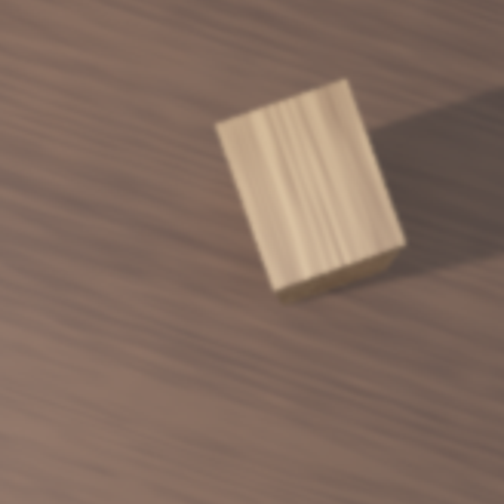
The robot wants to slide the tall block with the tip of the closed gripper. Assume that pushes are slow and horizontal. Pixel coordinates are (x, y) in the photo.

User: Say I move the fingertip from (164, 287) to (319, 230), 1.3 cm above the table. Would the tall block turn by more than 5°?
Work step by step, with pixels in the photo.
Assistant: In the photo, it goes mostly right.
The center of mass is at (310, 205). Projected to the push's height, it's at (310, 217).
The push's line passes below the center of mass.
Pushing right, below the center of mass, turns it counterclockwise.
Answer: Yes
